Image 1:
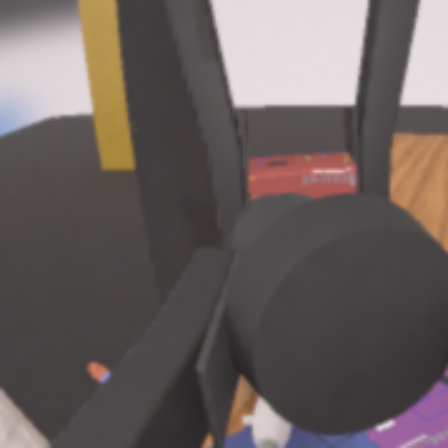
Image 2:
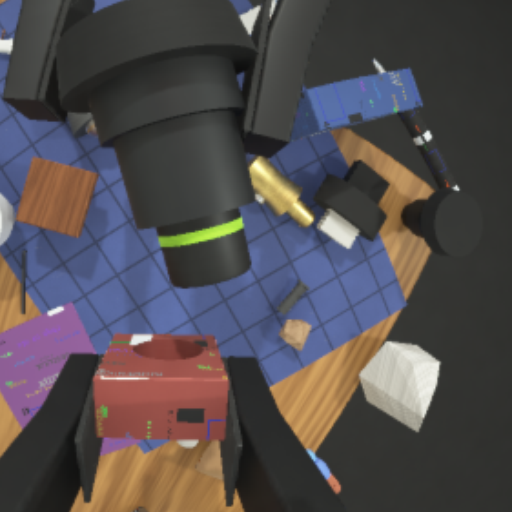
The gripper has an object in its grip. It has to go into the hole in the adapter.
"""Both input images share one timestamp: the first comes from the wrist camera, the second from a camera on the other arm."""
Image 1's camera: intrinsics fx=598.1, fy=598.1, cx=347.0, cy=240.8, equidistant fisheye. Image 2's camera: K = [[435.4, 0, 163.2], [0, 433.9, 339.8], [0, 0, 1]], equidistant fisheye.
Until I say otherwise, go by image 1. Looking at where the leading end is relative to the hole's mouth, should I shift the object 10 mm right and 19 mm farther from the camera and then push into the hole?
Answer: Not yet. Tilt the object's rear end 16° left and 3° farther from the camera, pivoting on its leading end. Then make that move, and push it straight in.
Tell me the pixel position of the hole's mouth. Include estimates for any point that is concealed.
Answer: (301, 244)
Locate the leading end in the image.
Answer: (267, 229)
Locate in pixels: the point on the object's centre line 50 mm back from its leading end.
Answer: (333, 302)
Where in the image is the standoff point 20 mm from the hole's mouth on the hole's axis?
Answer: (306, 272)
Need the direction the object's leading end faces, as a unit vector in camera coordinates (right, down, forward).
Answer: [-0.41, -0.34, 0.85]
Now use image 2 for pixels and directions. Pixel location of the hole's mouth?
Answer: (168, 348)
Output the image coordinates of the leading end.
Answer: (211, 275)
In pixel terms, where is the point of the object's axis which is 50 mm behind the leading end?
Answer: (162, 90)
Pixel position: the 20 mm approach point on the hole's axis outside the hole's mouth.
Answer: (169, 286)
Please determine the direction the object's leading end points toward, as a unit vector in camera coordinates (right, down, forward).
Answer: [0.26, 0.91, 0.33]
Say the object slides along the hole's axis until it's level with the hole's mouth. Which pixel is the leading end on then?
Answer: (207, 369)
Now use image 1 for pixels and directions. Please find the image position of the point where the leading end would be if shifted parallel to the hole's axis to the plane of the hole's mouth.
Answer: (265, 195)
